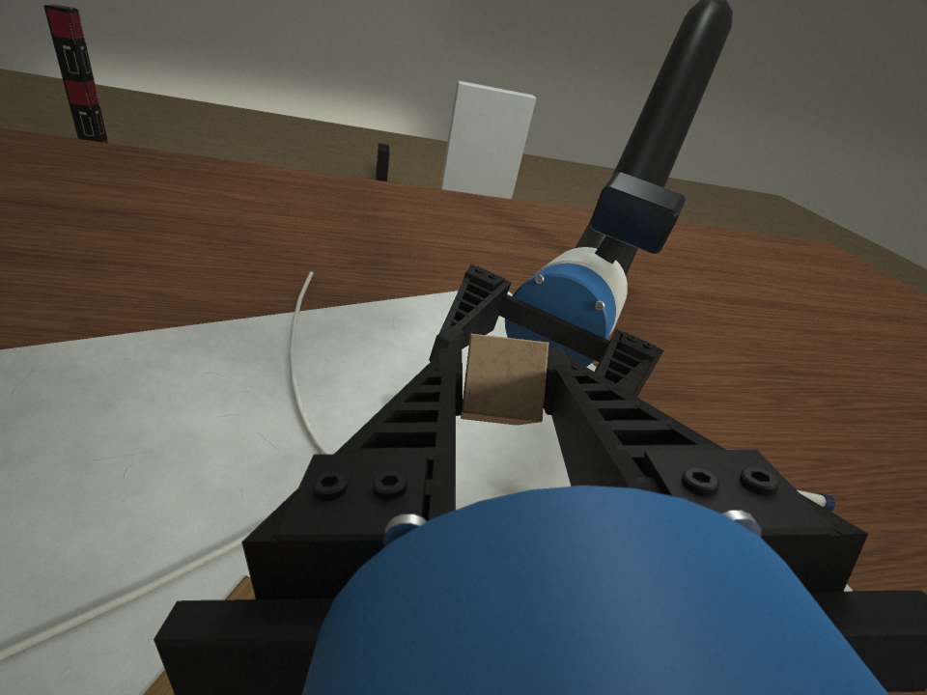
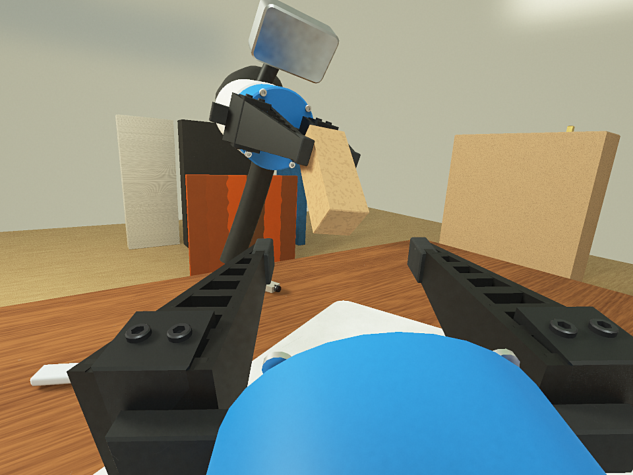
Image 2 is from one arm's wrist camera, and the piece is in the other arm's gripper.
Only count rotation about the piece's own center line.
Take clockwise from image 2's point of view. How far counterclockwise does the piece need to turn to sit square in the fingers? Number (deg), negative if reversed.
-7
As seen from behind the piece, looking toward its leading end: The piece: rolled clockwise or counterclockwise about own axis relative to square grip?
Clockwise
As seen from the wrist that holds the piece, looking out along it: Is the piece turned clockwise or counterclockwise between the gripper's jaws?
Clockwise
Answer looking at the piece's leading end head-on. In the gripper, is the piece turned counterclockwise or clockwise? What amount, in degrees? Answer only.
Counterclockwise, 7 degrees
